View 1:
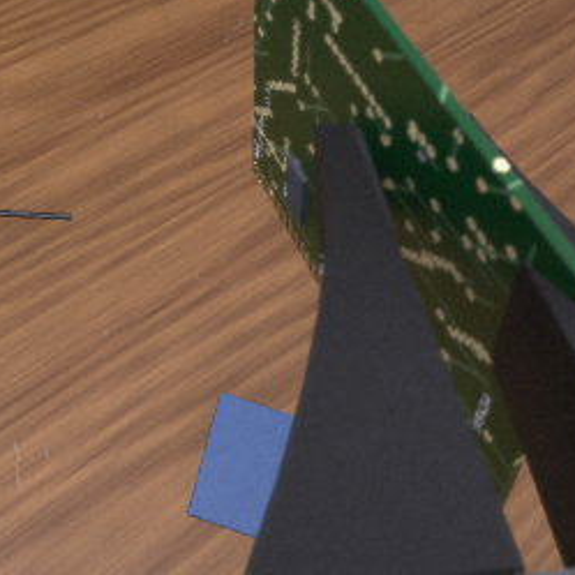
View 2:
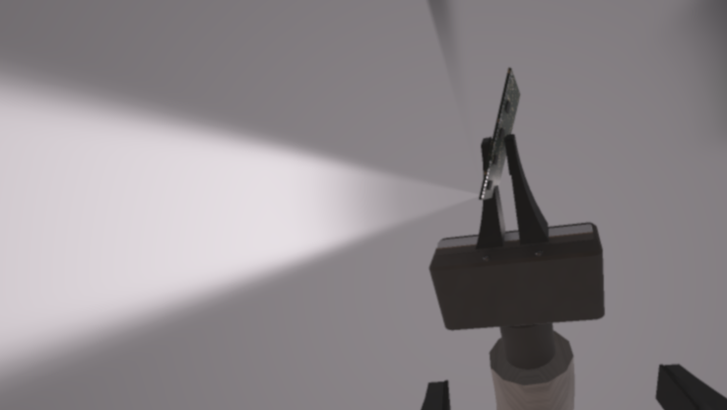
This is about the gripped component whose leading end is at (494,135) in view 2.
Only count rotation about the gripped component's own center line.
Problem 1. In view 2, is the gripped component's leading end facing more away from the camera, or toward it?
toward

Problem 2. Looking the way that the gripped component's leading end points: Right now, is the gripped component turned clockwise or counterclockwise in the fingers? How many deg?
20° counterclockwise
